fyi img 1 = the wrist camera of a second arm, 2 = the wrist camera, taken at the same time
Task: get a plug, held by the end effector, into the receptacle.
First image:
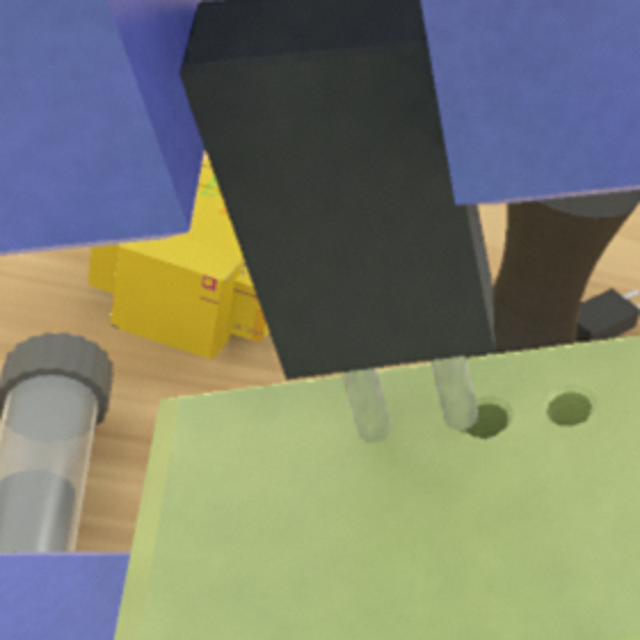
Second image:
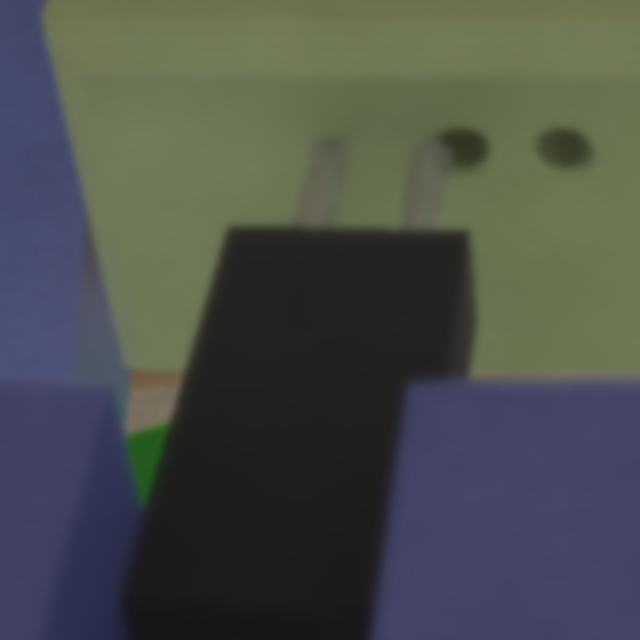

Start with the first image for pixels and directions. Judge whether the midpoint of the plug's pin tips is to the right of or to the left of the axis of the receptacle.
Left

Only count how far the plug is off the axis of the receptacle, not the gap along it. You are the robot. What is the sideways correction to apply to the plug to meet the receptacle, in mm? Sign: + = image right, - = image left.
+6.4 mm

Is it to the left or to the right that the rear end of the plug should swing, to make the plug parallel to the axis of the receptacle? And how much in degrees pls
1 degree right

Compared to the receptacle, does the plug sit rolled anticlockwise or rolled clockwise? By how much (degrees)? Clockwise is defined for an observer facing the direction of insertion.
1 degree clockwise

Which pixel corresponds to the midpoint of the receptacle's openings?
[527, 411]

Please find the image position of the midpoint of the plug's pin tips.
[418, 423]

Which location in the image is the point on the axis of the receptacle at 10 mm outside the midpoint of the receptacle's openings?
[508, 295]

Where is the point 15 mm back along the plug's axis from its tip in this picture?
[369, 237]

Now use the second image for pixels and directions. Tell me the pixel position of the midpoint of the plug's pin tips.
[381, 153]

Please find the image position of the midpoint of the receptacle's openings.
[511, 152]

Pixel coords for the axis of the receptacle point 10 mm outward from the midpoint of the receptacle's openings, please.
[492, 303]

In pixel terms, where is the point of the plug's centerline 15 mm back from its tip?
[329, 387]

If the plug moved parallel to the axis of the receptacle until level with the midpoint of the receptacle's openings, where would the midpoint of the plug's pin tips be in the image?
[381, 150]

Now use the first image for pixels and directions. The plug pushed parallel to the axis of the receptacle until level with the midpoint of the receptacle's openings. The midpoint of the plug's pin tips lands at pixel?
[419, 425]

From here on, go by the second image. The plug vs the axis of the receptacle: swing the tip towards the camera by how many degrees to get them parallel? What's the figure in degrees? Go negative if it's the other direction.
1

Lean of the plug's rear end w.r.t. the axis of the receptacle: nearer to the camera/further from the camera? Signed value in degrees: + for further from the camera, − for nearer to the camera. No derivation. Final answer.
-1
